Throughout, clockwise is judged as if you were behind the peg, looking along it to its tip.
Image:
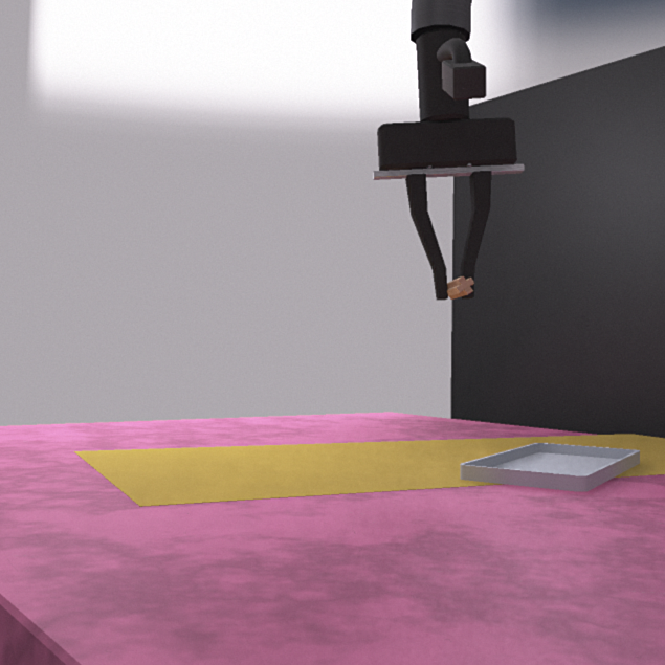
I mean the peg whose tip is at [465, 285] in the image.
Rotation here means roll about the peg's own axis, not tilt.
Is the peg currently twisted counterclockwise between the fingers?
No

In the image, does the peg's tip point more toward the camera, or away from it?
Toward

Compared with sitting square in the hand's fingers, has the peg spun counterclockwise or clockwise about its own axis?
Clockwise
